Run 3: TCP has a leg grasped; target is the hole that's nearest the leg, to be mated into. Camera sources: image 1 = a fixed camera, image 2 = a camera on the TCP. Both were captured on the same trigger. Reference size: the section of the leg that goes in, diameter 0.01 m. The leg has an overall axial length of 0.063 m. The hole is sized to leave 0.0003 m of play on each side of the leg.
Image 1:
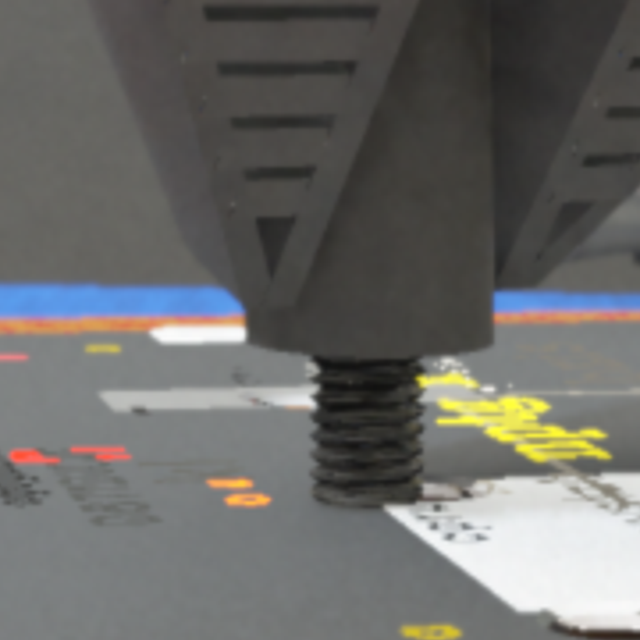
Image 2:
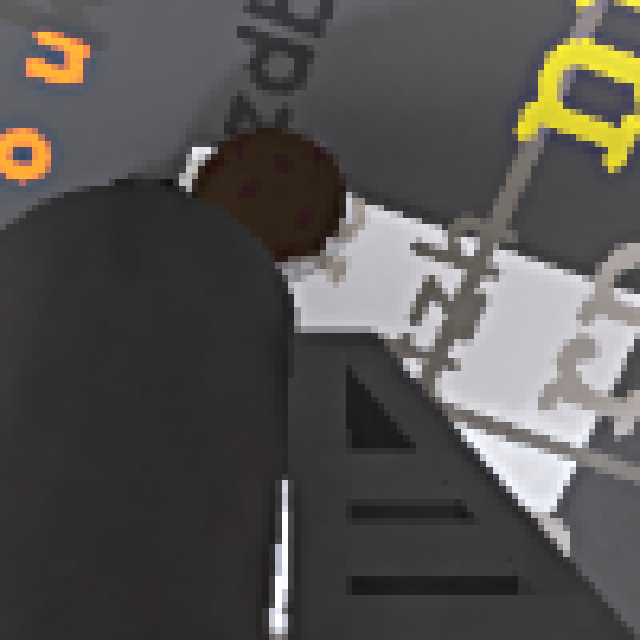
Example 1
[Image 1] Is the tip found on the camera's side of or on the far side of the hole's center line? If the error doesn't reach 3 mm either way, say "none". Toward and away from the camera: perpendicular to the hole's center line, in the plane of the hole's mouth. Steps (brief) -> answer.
Image 1: tip at (366, 496), hole at (427, 487)
Image 2: tip at (146, 238), hole at (268, 205)
Let g be the gap along the axis, d the offset away from image 1's camera, and s the offset to the right in image 1
s ≈ -5.3 mm
In image 1 it looks -0.9 mm out along the axis: 0.98 g + 0.19 d = -0.9
In image 2 it looks 2.7 mm out along the axis: 0.44 g - 0.75 d + 0.49 s = 2.7
Solving: g = 0.4 mm, d = -6.8 mm
Answer: Camera's side
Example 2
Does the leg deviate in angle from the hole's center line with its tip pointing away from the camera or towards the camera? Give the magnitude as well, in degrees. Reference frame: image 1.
0°
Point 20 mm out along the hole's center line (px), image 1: (432, 254)
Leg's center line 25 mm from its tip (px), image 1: (370, 194)
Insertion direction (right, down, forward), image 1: [-0.02, 0.95, 0.31]
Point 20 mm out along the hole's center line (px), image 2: (260, 357)
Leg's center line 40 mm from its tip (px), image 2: (84, 605)
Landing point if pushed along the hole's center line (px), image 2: (146, 235)
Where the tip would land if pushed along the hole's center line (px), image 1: (366, 501)
